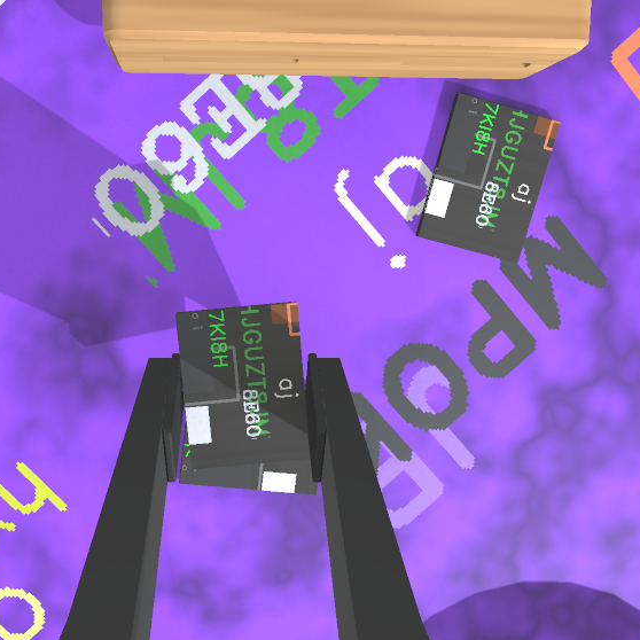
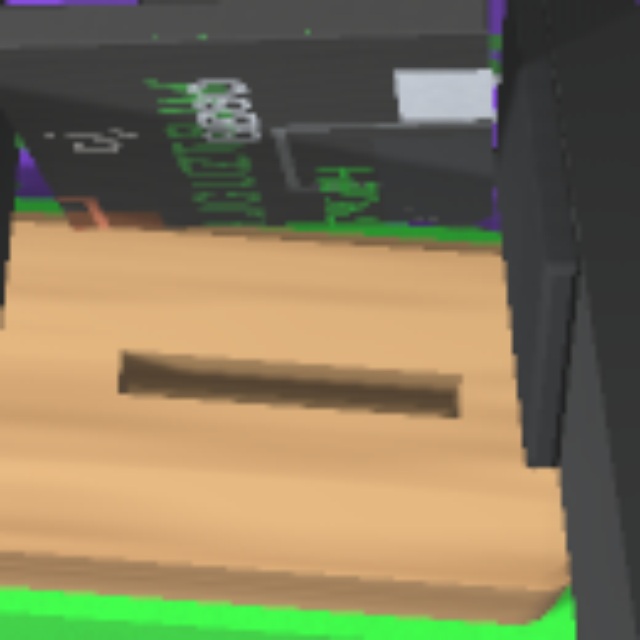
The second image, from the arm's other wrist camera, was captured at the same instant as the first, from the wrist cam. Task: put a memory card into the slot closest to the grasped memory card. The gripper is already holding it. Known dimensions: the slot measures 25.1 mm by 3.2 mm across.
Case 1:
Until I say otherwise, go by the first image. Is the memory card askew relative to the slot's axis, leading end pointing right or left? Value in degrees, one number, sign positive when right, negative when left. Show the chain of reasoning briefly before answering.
Leading end at x=236, y=307
30 mm back along its center line: x=250, y=453
If it were straight, that would be at x=236, y=454
The difference has a component of 13.5 px right
At about 4.93 px/mm, that's 13.5 / 4.93 = 2.7 mm
Its back end leans asin(2.7 / 30) = 5° that way, so its leading end points left
Final answer: -5

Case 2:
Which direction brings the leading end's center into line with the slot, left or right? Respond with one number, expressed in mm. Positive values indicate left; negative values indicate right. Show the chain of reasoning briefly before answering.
Leading end at x=236, y=307, slot at x=231, y=60
Gap along the axis ≈ 46.4 mm
Pushed straight in, it lands at x=235, y=60
Its miss has a component of 4.7 px right
Scale that way ≈ 5.34 px/mm
Offset = 4.7 / 5.34 = 0.9 mm
Final answer: 0.9

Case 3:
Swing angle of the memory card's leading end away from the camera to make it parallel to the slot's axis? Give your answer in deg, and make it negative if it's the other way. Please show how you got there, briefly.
If it were straight, the memory card would be seen about 96° from end-on
It's seen about 96° from end-on
Its back end leans 96 - 96 = 0°
Final answer: 0

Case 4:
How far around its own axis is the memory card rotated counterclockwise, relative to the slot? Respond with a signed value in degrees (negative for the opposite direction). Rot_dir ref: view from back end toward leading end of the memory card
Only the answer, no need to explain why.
4
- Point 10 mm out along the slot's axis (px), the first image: x=231, y=115
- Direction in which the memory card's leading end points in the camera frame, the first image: [-0.09, -0.99, -0.13]
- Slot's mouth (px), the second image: x=289, y=384
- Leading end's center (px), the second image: x=283, y=208
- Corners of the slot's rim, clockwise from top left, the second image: x=121, y=350, x=461, y=374, x=460, y=418, x=117, y=394
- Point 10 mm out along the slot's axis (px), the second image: x=291, y=354
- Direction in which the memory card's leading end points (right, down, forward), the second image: [0.09, 0.39, 0.92]
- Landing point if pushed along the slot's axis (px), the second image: x=277, y=380

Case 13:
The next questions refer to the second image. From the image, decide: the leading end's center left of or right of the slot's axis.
Left

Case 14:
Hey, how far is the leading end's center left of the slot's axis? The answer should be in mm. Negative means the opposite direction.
0.9
